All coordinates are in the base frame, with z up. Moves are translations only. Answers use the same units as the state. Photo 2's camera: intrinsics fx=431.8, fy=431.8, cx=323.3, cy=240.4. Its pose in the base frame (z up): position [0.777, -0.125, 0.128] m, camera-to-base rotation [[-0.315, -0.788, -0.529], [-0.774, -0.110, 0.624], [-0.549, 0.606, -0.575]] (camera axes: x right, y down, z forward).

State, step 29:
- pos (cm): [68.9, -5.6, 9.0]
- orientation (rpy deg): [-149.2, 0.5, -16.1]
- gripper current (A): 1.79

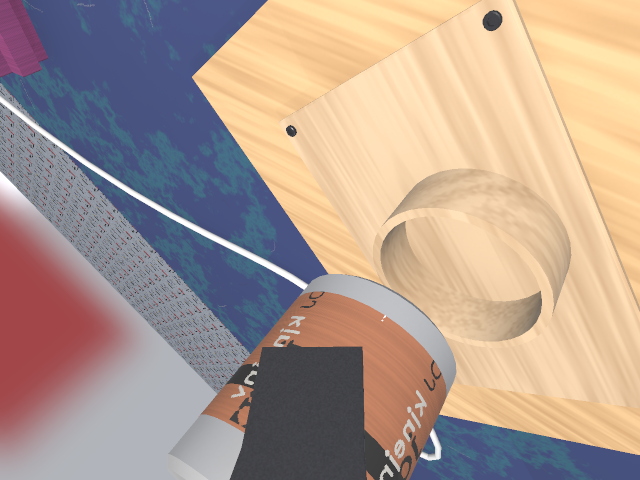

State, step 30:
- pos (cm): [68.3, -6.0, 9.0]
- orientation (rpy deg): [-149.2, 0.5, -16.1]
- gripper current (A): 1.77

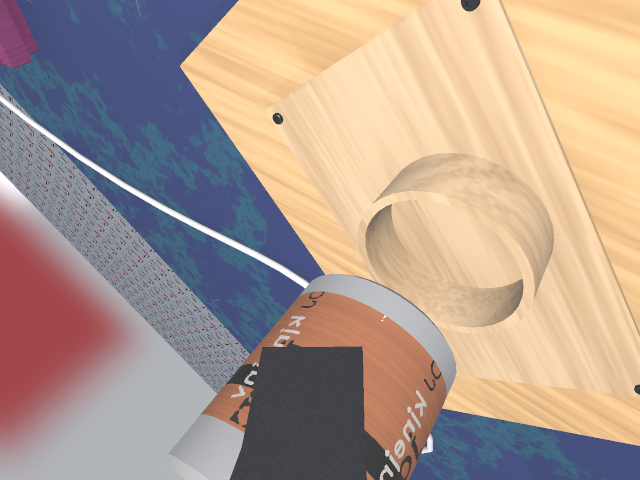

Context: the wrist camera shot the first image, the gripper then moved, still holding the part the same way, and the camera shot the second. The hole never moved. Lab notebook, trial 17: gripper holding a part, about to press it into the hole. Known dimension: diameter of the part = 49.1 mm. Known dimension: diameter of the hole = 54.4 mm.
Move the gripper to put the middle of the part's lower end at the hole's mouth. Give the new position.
[68.2, -6.5, 5.8]
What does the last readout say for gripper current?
1.77 A
